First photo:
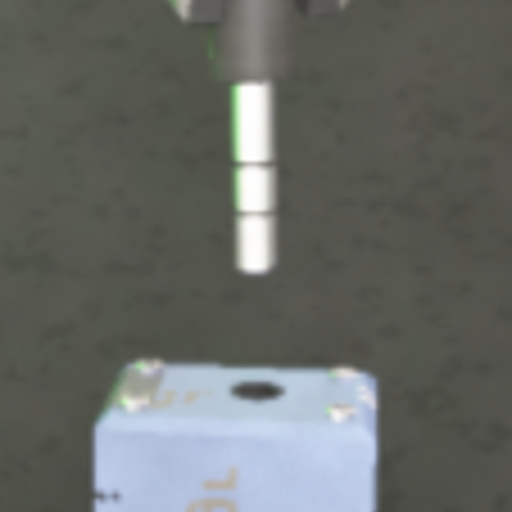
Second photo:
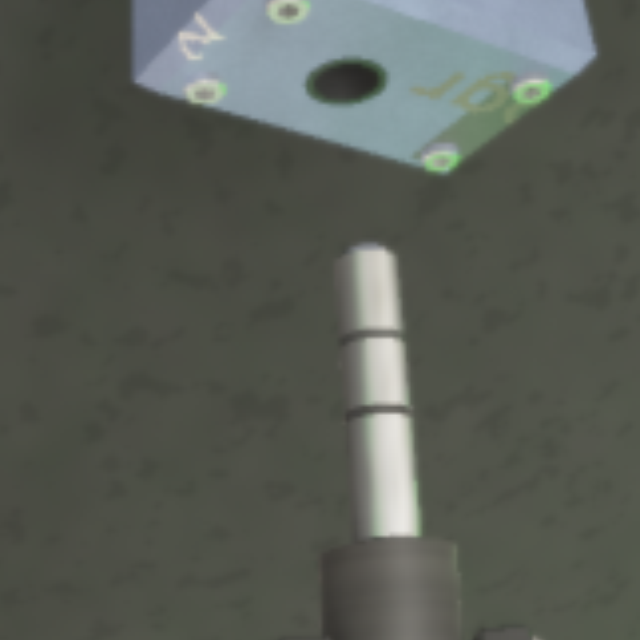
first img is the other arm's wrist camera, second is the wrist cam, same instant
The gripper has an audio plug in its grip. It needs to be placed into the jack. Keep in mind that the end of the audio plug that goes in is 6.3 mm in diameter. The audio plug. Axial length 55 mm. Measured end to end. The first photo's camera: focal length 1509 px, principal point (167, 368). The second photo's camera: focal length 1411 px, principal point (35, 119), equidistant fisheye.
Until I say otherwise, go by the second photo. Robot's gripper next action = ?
Swing the audio plug's tail end 3.8° closer to the camera, pivoting on its tip. Move the audio plug 0.9 mm closer to the camera. Then push it straight in.
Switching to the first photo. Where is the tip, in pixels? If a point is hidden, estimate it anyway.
(256, 270)
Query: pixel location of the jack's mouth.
(256, 391)
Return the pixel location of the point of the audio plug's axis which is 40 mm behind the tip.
(251, 8)
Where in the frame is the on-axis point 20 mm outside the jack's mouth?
(259, 271)
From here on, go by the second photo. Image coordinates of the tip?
(363, 253)
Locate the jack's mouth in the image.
(346, 82)
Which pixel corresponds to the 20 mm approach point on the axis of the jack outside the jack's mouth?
(364, 251)
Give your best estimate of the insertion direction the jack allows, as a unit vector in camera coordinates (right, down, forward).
[0.03, -0.84, 0.54]
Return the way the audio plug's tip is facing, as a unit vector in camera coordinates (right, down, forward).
[0.01, -0.88, 0.48]
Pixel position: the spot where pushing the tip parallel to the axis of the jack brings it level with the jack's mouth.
(346, 86)
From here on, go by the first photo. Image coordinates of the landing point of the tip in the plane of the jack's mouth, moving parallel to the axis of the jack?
(254, 389)
